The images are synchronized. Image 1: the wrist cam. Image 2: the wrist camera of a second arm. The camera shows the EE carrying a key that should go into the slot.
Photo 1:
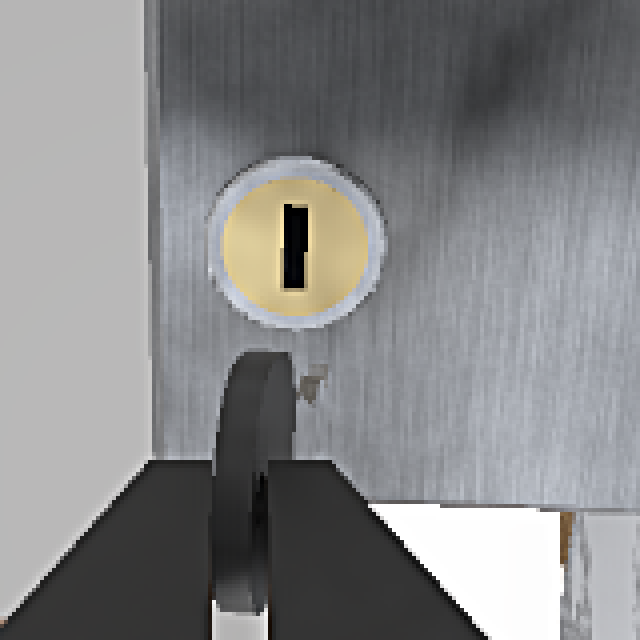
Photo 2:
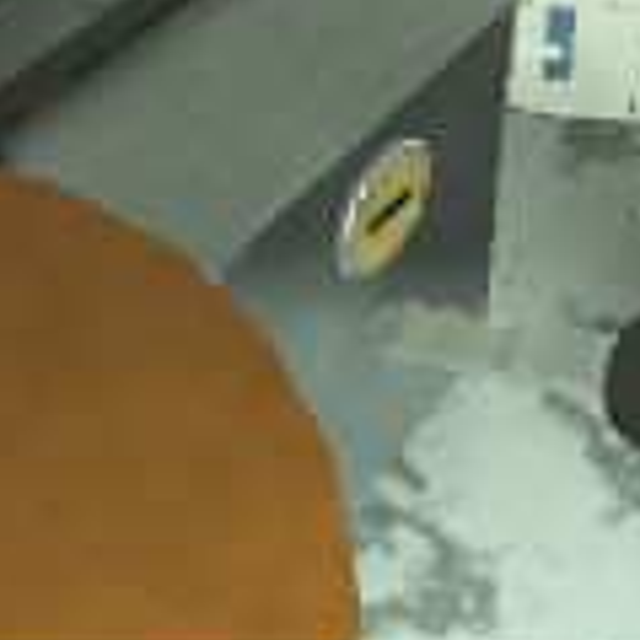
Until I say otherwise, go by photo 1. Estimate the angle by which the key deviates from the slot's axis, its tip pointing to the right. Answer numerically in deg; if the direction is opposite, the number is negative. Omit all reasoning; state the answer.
7.7
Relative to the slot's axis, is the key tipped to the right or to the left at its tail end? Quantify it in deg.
Left, 7.7°
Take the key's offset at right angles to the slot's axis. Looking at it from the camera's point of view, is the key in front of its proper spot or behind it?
behind
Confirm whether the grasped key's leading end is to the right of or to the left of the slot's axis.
Right
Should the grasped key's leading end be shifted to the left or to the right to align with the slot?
Left
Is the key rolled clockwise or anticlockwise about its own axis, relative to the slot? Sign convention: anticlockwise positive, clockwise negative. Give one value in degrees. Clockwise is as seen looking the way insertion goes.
0.0
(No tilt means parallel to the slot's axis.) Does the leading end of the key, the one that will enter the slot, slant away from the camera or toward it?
away
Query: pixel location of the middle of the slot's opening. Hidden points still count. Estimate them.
(295, 248)
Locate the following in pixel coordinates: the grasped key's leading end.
(322, 396)
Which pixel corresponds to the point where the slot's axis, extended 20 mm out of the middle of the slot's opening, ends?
(284, 329)
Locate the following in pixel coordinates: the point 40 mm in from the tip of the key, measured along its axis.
(246, 491)
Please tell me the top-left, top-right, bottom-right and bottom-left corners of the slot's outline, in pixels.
(283, 204), (308, 205), (306, 290), (282, 289)
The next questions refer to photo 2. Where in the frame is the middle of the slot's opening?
(389, 211)
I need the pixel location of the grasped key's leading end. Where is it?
(377, 320)
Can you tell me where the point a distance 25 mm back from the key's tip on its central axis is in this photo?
(595, 362)
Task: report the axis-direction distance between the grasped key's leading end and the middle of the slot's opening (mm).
7 mm
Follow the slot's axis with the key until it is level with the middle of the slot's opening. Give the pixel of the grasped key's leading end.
(325, 293)
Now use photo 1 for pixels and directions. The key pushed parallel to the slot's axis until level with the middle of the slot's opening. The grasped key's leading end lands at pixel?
(324, 365)
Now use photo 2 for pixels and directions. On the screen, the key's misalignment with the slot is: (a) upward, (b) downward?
(b) downward
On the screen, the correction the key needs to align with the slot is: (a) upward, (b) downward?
(a) upward
